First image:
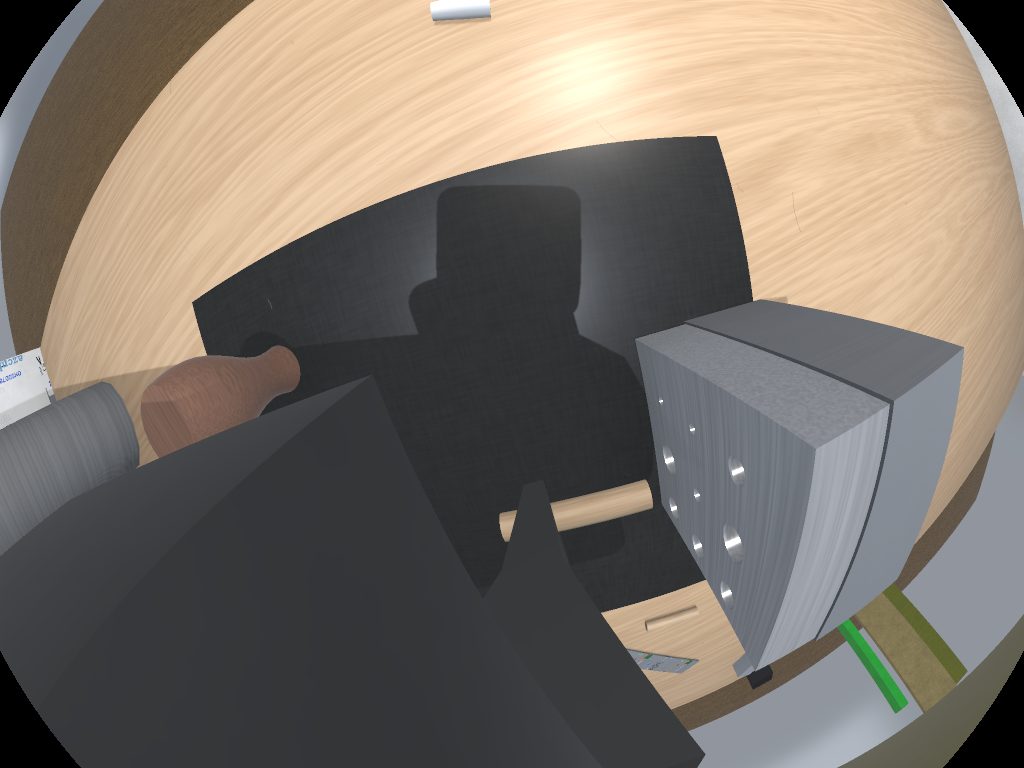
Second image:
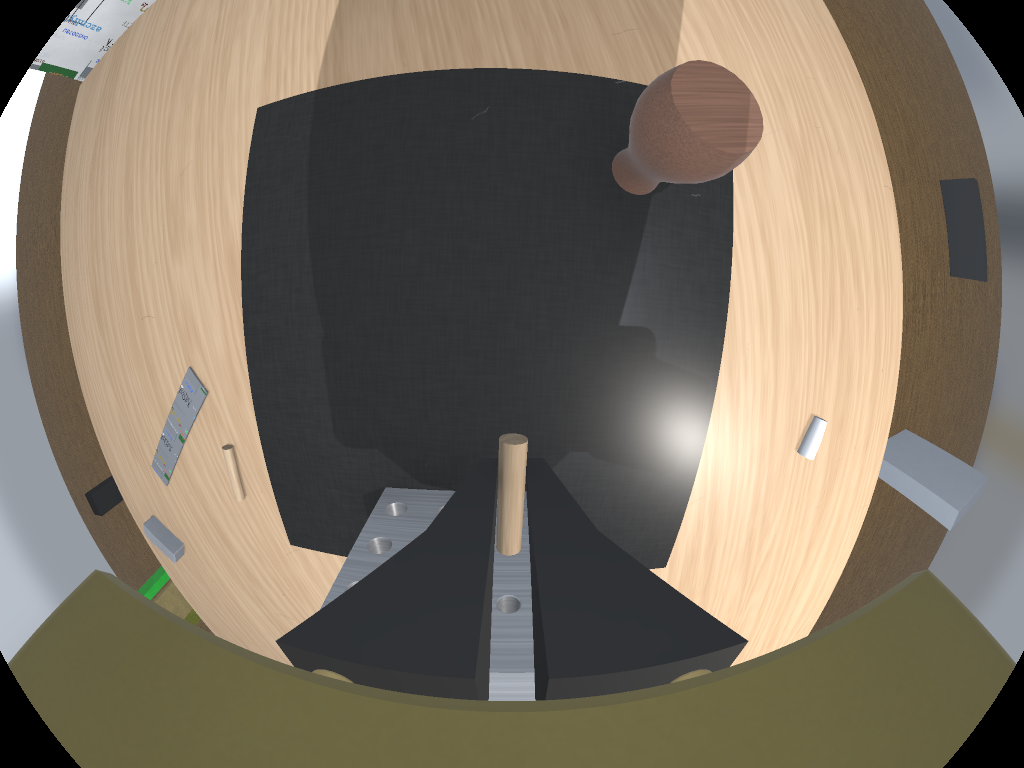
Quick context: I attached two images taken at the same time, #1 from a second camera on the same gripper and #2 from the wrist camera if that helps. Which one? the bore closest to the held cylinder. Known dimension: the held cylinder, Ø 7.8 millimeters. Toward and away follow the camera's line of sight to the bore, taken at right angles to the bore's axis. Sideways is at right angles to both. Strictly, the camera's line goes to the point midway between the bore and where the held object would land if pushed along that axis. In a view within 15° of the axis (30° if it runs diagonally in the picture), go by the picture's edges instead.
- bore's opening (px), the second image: [508, 603]
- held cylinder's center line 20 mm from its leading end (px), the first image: [572, 513]
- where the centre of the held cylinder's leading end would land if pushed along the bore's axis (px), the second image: [508, 594]
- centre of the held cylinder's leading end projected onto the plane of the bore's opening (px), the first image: [728, 463]
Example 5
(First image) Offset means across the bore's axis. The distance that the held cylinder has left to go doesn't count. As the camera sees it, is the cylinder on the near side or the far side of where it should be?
the far side
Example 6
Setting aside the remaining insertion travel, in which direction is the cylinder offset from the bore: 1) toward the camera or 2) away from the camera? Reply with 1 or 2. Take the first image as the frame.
2
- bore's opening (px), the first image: [736, 471]
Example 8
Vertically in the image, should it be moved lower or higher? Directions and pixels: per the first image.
Lower
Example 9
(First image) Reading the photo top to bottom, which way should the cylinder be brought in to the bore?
Toward the bottom
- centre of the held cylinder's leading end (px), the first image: [648, 493]
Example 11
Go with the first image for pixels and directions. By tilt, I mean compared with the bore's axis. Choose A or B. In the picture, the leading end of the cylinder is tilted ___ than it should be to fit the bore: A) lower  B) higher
A
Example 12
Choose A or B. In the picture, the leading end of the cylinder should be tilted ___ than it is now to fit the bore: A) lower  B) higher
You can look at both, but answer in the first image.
B
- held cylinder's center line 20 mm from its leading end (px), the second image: [510, 495]
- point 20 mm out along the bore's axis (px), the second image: [508, 565]
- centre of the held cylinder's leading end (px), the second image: [508, 547]
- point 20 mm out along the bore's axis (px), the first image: [668, 498]
